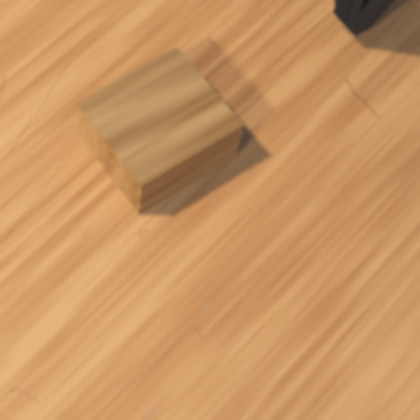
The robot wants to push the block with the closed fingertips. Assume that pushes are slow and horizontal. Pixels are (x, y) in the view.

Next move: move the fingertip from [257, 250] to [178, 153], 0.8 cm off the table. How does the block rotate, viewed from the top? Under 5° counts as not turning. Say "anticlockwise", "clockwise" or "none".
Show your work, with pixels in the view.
In the view, it goes mostly up.
The center of mass is at [158, 129].
The push's line passes through the center of mass.
Pushing up, through the center of mass, slides it with almost no turn.
Answer: none
